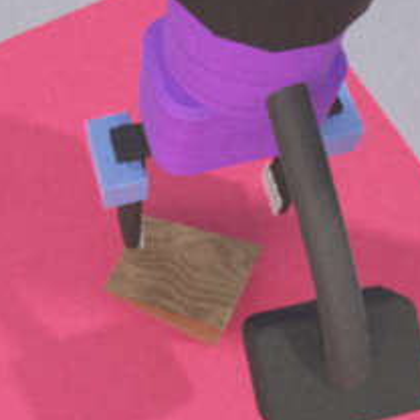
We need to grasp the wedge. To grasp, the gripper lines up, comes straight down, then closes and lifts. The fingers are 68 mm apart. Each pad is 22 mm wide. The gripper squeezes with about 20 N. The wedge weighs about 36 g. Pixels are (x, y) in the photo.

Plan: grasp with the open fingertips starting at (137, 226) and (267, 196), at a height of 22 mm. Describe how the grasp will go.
It slips out of the fingers as they lift.
